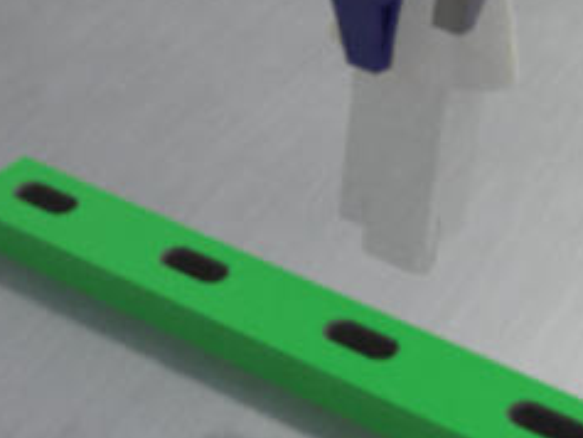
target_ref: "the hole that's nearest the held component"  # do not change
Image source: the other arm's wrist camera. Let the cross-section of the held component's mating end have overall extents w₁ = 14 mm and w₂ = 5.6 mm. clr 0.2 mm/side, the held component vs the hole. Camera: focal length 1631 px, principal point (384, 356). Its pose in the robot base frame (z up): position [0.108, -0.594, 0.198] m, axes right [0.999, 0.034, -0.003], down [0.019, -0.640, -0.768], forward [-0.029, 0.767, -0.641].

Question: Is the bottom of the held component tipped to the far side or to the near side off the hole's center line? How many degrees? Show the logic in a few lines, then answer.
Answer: If it were straight, the held component would be seen about 54° from end-on
It's seen about 61° from end-on
Its tail end leans 61 - 54 = 7° to the far side, so its bottom points to the near side
Answer: near side, 7°
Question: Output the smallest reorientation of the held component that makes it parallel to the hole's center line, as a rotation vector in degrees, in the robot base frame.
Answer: [7, -6, 0]
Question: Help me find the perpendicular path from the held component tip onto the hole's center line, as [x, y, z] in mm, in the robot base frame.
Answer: [-6.7, 5.0, 0.0]
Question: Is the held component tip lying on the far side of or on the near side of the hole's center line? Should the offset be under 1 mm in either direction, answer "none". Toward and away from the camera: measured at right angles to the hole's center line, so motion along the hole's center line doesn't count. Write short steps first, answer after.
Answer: Bottom at (396, 258), hole at (360, 339)
Gap along the axis ≈ 22.3 mm
Pushed straight in, it lands at (396, 357)
Its miss has a component of 18.5 px to the near side
Scale that way ≈ 3.5 px/mm
Offset = 18.5 / 3.5 = 5.3 mm
Answer: near side
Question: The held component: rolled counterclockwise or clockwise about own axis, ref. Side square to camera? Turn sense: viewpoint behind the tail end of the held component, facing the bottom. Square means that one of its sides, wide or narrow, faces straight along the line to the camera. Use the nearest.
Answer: clockwise
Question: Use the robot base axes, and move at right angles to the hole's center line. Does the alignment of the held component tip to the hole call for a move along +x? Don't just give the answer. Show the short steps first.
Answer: Move right ≈ -6.5 mm, along [1.00, 0.04, 0.00]
Move to the far side ≈ 5.3 mm, along [-0.04, 1.00, 0.00]
x: -6.5 × 1.0 + 5.3 × -0.04 = -6.7 mm
Answer: no
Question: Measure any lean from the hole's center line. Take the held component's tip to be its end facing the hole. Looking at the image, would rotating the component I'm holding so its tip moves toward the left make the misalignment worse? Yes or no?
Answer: Yes
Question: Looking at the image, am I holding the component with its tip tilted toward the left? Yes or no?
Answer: Yes
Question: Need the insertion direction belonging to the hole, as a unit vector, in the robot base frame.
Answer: [0.00, 0.00, -1.00]
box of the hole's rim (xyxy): [326, 321, 395, 357]
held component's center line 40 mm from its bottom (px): (424, 39)
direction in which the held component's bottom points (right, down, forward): [-0.11, 0.84, 0.54]
